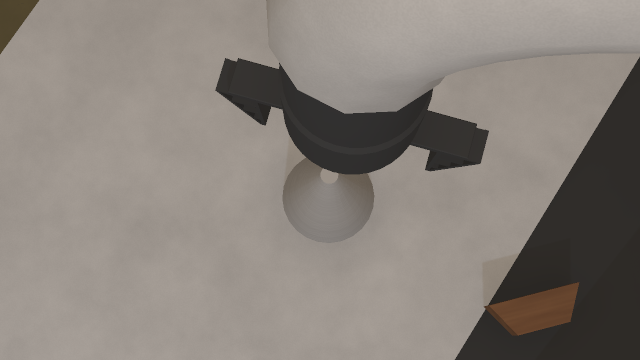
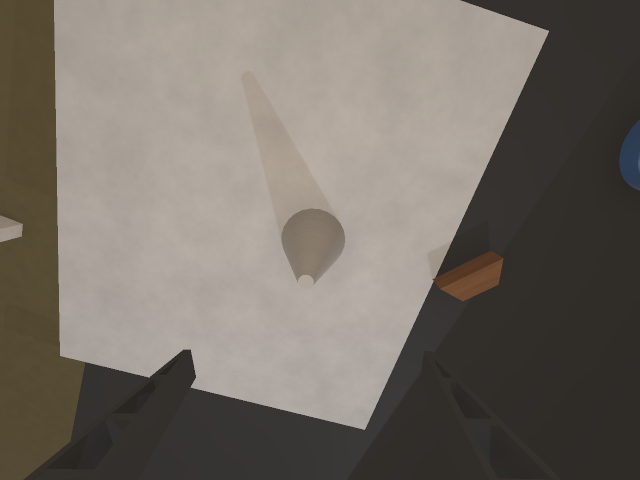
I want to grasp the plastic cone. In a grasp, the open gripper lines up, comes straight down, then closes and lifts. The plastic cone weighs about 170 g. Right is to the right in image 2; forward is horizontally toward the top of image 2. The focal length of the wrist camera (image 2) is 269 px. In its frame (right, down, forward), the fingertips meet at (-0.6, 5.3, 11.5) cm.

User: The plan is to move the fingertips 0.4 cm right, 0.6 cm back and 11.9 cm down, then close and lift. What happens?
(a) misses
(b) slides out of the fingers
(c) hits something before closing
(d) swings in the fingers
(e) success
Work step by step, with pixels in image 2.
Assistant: Open fingertips: (264, 266) and (379, 266)
Their height above the table: 8.6 cm
Way in: clear.
The fingers overlap it by 2.2 cm from their tips.
Width at the pads: 2.4 cm
Once gripped, the pads press on it about 15° from head-on.
Weight: about 170 g
Center of mass: (311, 249), 0.4 cm horizontally from the middle of where it's gripped
The pads can hold that.
Answer: e
